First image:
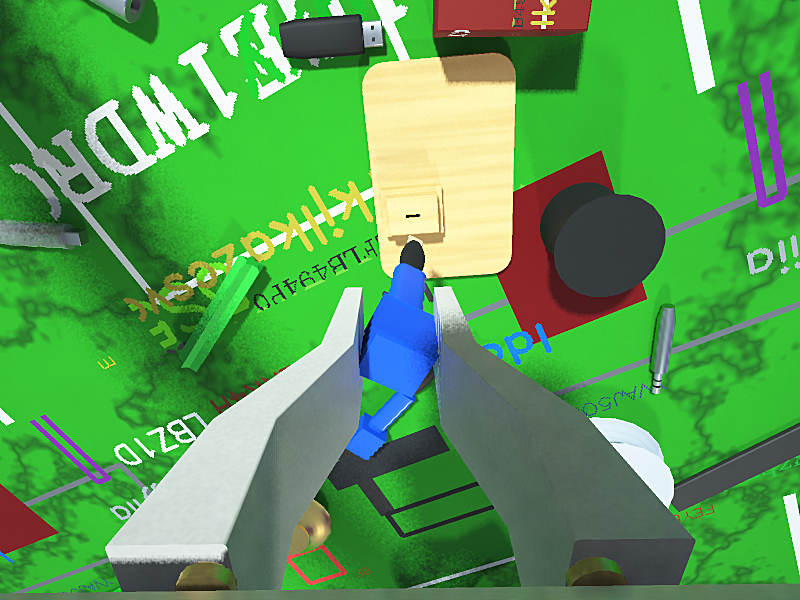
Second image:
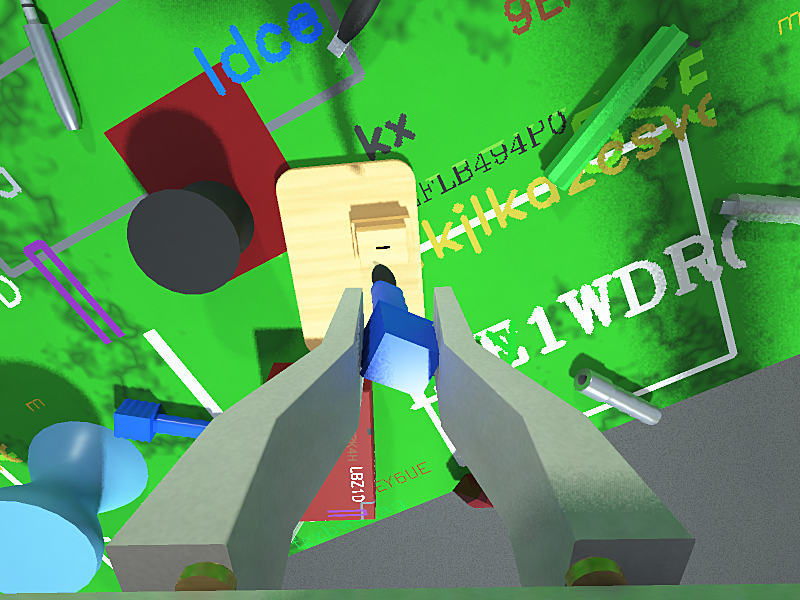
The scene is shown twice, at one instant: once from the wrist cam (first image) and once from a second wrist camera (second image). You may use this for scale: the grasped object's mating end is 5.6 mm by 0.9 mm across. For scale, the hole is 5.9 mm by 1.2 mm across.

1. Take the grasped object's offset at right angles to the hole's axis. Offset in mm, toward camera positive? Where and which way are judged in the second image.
1.4 mm
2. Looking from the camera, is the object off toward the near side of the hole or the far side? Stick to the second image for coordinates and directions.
Near side
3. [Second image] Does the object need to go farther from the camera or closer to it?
Farther from the camera, by 1.4 mm.
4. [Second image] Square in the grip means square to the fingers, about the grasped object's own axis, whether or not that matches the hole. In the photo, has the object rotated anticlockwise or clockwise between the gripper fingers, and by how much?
It has rotated 26° clockwise between the fingers.
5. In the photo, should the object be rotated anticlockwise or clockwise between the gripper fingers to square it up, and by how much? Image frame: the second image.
It should be rotated 26° anticlockwise between the fingers.
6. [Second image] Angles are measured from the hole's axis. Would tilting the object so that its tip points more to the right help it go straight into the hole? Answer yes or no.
yes
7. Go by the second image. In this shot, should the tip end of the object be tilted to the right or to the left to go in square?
It should be tilted to the right.
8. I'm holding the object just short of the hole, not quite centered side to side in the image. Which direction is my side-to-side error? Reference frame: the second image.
Leftward.
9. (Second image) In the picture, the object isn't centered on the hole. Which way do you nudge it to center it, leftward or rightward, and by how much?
Rightward, 1.0 mm
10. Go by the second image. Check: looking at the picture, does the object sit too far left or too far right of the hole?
Too far left
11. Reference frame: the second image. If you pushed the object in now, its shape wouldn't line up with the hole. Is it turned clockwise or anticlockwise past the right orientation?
It's turned clockwise past it.
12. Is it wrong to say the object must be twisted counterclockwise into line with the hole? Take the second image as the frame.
No
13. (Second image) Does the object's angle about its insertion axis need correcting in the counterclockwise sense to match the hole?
Yes.
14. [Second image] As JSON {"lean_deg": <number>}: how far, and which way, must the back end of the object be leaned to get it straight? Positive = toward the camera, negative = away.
{"lean_deg": -3}
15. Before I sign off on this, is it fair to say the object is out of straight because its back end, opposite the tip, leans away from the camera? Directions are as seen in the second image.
No
